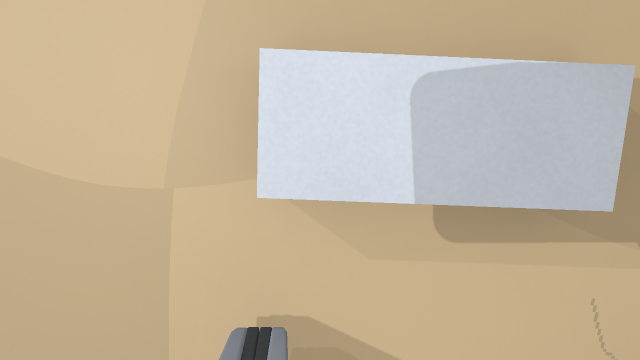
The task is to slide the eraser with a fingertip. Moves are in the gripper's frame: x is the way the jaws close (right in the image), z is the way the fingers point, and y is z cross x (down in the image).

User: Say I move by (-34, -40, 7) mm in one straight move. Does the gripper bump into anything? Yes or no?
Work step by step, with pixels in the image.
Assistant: Path of the gripper's tip: (260, 335) to (45, 111)
Height above the table: 6 mm to 6 mm
Nothing is in the way.
Answer: No
